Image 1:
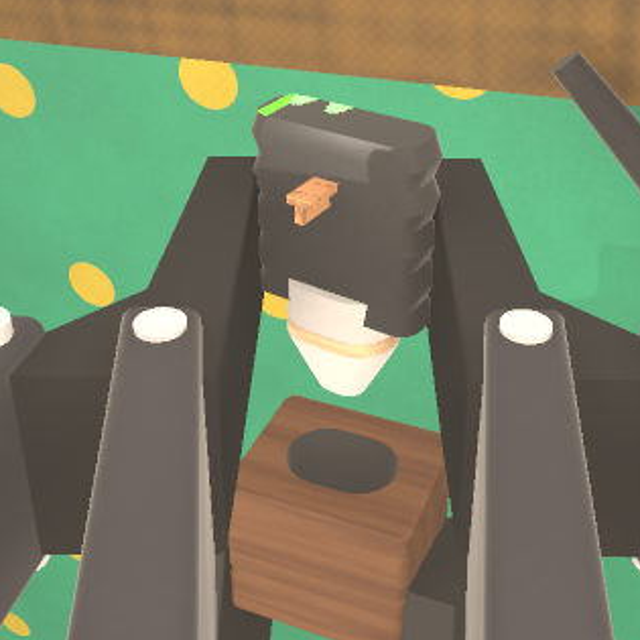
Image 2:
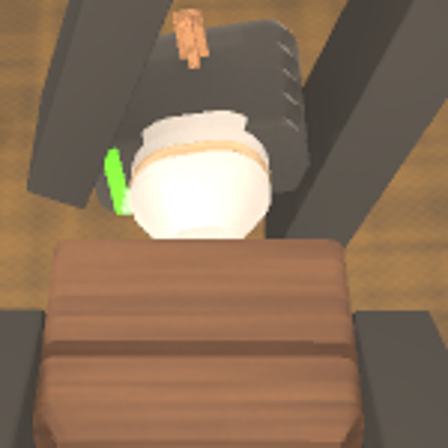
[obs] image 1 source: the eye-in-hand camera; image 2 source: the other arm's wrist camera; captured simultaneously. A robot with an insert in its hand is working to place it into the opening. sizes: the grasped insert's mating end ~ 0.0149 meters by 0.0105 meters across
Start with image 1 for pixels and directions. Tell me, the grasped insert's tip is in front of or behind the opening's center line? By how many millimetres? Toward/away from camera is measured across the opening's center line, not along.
0.1 mm in front

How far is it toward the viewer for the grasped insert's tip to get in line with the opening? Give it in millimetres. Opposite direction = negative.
-0.1

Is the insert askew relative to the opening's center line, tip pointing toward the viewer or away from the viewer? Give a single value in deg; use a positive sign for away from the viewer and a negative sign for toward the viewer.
0.0

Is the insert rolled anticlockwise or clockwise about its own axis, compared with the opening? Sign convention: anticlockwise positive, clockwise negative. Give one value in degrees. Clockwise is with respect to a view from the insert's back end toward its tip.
-9.8

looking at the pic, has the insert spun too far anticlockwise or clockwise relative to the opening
clockwise

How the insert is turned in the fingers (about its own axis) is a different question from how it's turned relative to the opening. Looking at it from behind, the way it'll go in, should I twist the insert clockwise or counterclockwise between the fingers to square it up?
counterclockwise

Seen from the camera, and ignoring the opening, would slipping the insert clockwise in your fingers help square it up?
No
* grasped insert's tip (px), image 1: [342, 383]
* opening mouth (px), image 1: [342, 459]
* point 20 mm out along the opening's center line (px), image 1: [343, 339]
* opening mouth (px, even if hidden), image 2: [199, 329]
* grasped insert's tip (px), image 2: [200, 244]
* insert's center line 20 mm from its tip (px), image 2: [200, 137]
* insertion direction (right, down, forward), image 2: [0.00, 0.67, -0.75]
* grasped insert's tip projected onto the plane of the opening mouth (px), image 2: [199, 328]
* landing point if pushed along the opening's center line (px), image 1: [342, 460]
